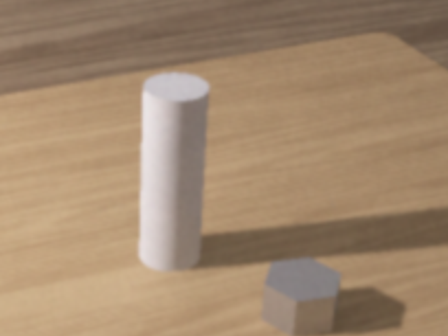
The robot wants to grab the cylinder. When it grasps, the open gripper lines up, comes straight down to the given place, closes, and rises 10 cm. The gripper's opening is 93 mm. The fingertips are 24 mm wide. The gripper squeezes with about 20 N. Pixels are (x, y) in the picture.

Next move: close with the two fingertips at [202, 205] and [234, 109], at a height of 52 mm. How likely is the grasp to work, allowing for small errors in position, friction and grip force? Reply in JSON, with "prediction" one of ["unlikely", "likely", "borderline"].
{"prediction": "borderline"}
